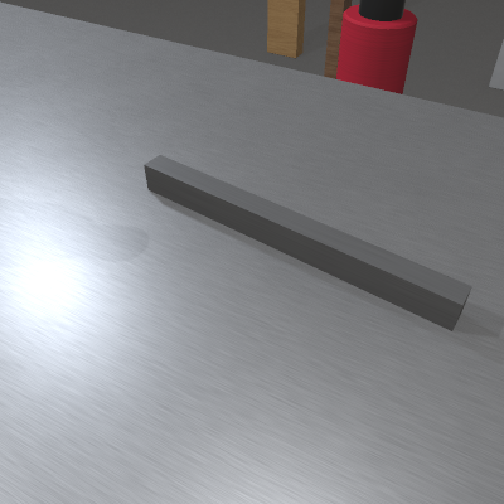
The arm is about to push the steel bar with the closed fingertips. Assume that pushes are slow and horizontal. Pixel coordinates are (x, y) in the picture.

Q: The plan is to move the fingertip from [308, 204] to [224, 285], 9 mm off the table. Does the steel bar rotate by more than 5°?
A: Yes.
